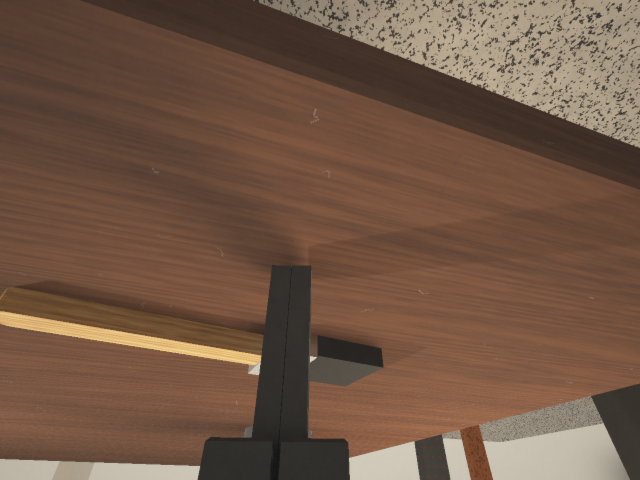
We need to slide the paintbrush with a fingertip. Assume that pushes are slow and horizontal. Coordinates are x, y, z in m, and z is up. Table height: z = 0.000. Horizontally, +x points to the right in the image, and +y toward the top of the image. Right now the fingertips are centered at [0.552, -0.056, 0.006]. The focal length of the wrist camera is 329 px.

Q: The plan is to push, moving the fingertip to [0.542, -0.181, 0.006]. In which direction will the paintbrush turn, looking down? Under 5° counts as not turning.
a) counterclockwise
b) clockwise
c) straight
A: b

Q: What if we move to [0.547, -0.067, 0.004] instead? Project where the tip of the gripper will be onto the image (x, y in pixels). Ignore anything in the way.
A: [282, 289]

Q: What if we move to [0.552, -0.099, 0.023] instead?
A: [296, 356]

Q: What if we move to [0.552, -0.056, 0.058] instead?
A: [283, 424]
